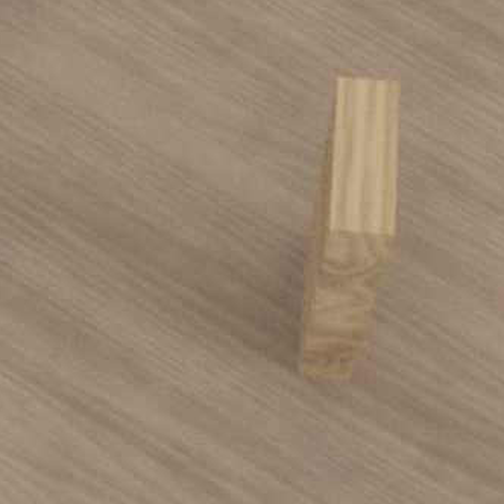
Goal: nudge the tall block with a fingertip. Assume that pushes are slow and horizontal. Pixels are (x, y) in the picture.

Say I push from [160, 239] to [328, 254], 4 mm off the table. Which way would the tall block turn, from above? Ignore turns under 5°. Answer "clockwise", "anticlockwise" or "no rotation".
clockwise
